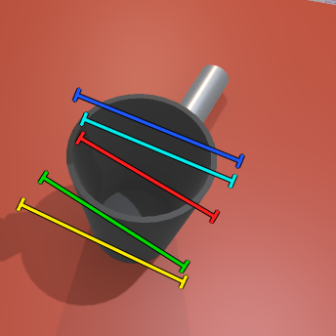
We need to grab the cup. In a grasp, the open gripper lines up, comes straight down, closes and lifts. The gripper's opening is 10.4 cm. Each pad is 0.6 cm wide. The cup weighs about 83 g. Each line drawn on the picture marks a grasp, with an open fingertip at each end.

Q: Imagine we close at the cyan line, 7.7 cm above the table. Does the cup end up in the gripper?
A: Yes
